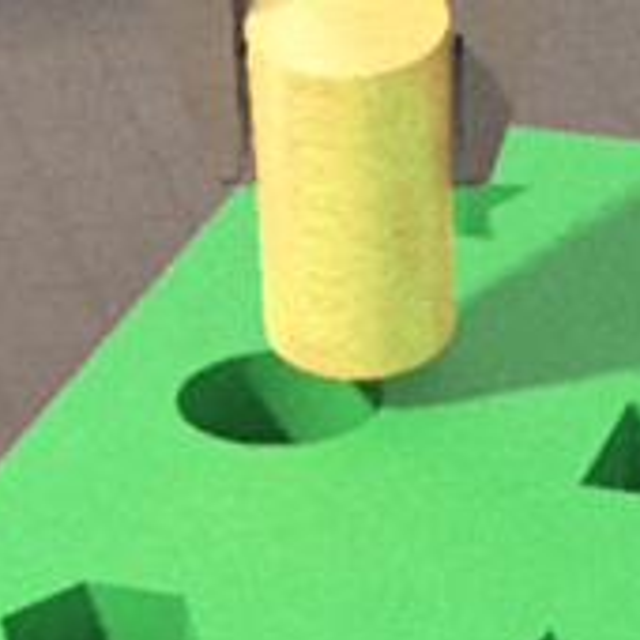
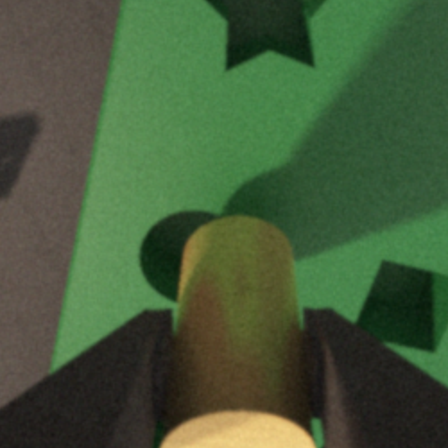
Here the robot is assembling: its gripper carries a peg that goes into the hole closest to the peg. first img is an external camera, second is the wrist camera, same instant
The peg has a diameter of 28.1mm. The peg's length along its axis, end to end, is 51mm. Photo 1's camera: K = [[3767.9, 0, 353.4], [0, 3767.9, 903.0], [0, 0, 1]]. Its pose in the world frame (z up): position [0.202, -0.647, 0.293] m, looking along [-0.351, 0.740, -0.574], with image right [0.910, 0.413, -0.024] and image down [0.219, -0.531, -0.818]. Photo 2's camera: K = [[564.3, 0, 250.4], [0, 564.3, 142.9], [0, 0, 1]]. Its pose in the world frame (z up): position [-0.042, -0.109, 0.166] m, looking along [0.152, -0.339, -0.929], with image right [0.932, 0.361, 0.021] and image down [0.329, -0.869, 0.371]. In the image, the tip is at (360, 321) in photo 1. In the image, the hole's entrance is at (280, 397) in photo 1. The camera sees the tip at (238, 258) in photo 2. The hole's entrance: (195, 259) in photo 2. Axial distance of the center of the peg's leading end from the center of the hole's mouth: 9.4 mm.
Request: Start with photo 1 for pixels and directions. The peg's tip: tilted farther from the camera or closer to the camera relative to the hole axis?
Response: Farther
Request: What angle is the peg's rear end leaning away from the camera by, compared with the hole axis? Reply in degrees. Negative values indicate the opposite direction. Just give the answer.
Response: -10
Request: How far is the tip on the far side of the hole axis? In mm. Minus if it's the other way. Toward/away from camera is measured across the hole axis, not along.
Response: 5.4
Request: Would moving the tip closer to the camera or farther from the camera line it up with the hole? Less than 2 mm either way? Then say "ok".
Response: Closer
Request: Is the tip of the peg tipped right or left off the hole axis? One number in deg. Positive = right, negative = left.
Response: 1
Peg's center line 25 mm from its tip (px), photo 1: (354, 179)
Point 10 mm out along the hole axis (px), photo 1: (277, 336)
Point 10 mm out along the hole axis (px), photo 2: (192, 281)
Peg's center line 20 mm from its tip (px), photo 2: (238, 320)
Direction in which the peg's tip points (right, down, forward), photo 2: [-0.02, -0.53, 0.85]
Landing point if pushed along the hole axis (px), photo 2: (238, 239)
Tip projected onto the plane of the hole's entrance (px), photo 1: (361, 377)
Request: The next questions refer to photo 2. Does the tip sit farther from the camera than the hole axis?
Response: No
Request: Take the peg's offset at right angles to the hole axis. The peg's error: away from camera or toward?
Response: Toward the camera.
